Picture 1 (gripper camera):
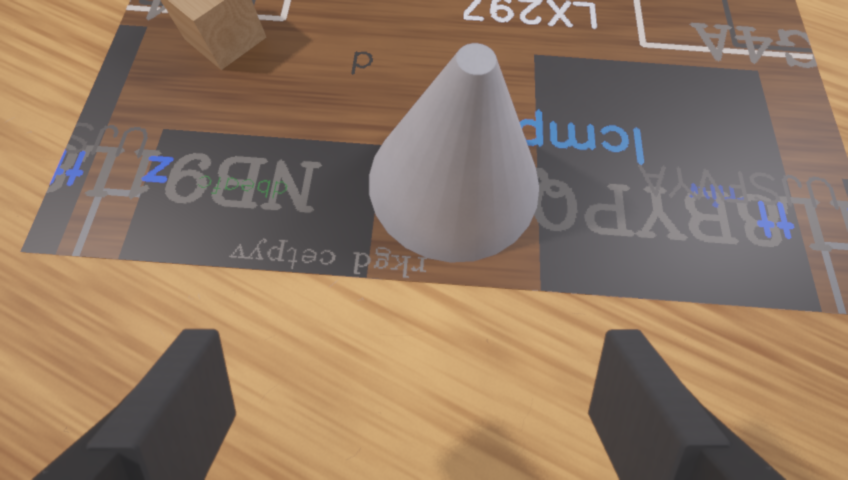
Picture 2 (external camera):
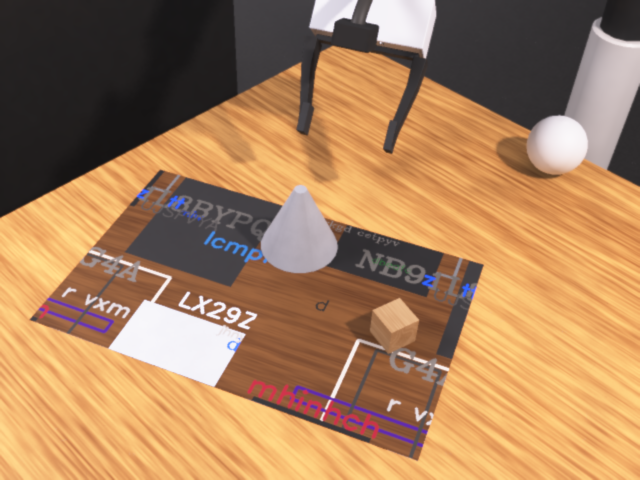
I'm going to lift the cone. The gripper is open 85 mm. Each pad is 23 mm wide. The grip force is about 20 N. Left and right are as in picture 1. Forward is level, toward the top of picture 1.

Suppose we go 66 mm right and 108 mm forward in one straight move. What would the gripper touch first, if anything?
The cone
